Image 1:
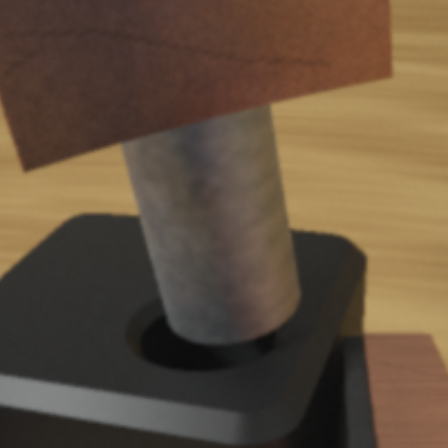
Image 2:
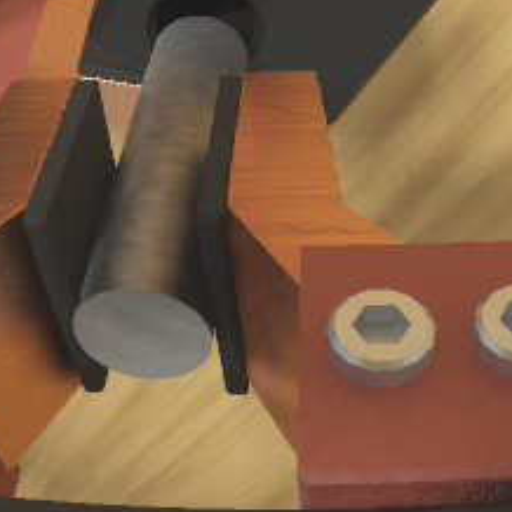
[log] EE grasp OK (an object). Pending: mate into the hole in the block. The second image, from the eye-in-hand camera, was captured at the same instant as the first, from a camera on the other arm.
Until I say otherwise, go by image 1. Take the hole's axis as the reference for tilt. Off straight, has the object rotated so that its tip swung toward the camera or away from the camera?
Away from the camera

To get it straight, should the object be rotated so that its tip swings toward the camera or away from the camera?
Toward the camera

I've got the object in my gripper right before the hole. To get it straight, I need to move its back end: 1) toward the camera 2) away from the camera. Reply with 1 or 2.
2

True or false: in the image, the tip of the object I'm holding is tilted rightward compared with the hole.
True

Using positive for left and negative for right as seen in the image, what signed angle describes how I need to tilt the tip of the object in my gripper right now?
8°

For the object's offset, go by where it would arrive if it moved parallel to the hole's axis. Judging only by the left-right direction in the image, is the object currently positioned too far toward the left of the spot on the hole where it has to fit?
No

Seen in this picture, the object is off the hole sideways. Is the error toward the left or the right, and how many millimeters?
Toward the right, 2 mm
